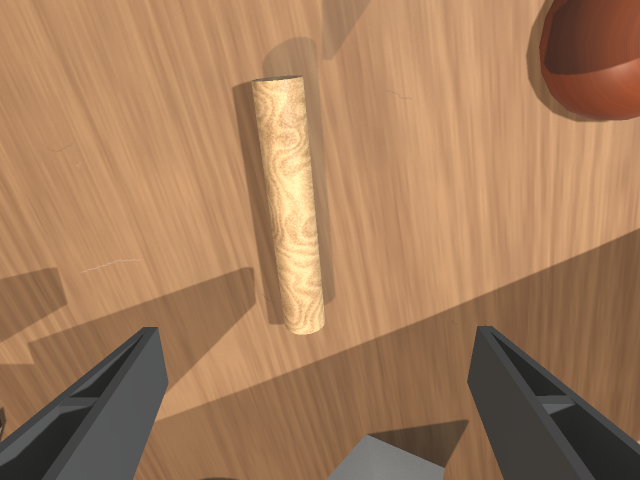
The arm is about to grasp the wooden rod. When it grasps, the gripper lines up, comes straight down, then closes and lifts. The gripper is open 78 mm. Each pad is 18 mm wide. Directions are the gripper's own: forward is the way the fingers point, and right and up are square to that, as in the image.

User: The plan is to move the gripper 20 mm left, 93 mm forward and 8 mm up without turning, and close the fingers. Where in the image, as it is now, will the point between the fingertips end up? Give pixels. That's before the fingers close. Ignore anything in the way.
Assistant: (272, 200)

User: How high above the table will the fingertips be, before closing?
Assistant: 10 mm

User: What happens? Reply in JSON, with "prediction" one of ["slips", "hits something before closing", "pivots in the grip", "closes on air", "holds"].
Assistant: {"prediction": "holds"}

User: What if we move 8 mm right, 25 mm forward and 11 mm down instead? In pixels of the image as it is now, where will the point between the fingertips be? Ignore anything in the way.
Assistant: (343, 330)

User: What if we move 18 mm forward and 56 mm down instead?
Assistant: (318, 450)
